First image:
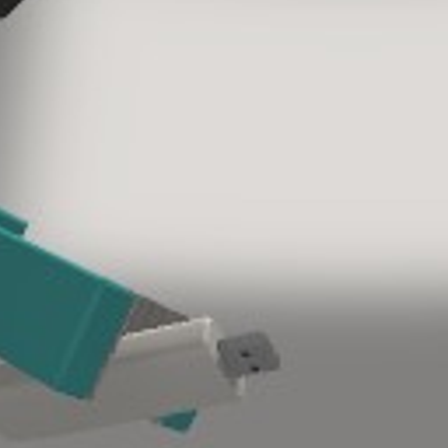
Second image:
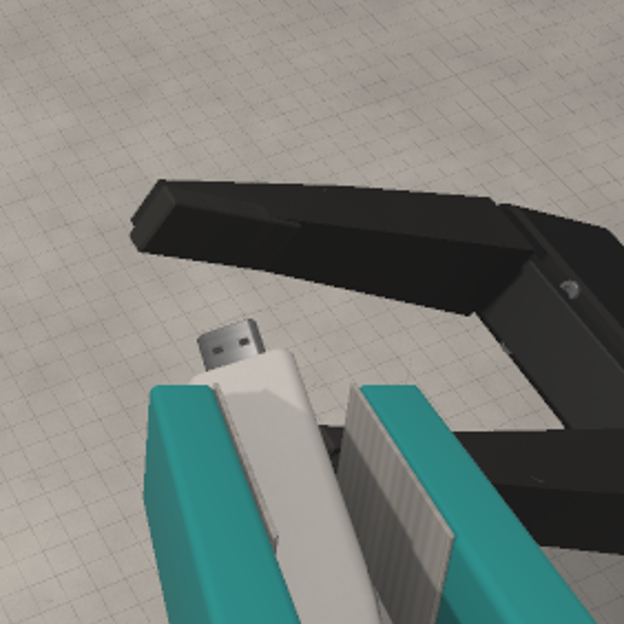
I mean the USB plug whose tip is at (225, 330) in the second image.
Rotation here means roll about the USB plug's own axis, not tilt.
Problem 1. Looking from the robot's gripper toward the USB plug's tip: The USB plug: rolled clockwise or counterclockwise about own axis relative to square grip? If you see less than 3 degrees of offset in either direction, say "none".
Counterclockwise
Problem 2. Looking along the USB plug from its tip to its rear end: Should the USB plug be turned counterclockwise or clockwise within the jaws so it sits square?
Counterclockwise
